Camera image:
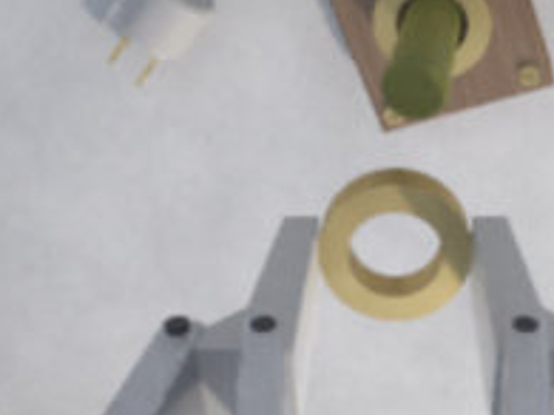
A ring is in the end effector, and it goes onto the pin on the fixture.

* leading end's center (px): [395, 235]
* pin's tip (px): [414, 90]
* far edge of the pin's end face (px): [408, 117]
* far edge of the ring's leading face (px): [381, 297]
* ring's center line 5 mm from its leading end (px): [395, 245]
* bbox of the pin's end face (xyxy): [384, 61, 445, 117]
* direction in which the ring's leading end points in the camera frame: [0.00, -0.48, 0.88]
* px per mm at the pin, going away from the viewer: 4.1
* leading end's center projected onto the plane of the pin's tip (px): [401, 207]
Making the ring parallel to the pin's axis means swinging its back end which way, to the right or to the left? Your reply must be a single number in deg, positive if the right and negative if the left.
-5
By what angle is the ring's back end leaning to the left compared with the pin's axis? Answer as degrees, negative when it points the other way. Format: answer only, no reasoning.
-5
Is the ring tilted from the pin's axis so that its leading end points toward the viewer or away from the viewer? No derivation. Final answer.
away
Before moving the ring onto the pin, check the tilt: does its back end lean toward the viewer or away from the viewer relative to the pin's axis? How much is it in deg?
toward, 6°
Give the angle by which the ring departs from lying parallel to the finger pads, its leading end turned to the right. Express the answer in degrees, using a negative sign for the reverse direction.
0
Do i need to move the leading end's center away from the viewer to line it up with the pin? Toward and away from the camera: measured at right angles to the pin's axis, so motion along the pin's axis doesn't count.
no
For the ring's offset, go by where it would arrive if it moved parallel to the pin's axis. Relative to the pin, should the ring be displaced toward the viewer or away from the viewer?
Toward the viewer
